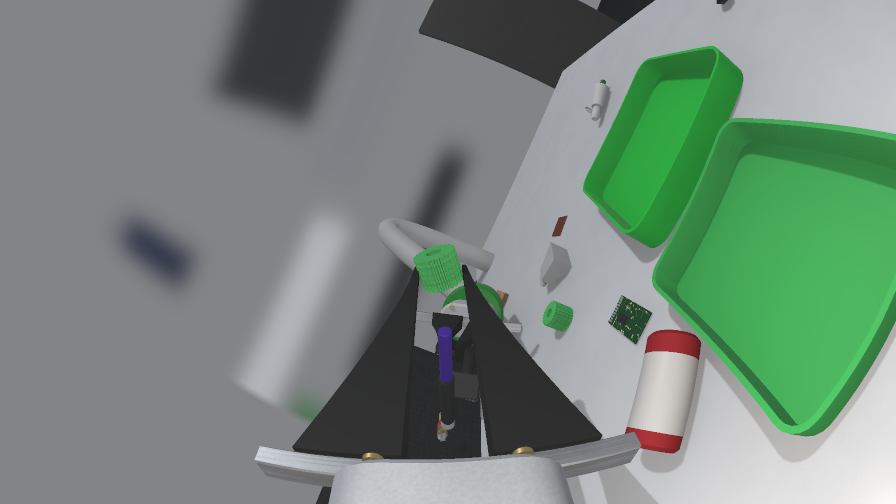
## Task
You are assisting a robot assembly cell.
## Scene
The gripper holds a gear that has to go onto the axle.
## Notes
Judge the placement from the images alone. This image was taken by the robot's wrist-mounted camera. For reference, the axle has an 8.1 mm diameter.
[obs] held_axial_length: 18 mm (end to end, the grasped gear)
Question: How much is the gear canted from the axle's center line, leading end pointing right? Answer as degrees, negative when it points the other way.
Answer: 16
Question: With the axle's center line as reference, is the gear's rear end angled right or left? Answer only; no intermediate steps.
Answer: Left
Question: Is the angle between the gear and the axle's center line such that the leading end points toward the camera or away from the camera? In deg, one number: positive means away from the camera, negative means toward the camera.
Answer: -15
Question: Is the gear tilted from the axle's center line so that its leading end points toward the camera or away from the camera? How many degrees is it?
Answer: Toward, 15 deg
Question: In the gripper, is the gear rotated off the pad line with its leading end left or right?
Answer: Right
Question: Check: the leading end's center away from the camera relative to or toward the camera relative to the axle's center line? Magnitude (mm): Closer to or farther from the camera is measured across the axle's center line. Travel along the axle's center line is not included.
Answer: Away, 12.6 mm
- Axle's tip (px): (444, 331)
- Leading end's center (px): (443, 282)
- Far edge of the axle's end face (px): (444, 326)
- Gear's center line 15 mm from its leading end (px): (435, 258)
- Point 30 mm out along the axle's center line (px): (443, 290)
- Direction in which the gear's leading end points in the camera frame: [0.29, 0.91, 0.30]
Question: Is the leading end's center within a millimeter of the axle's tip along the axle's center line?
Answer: No
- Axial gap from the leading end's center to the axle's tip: 25.0 mm
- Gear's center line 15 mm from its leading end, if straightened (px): (443, 260)
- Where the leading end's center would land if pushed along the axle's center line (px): (444, 315)
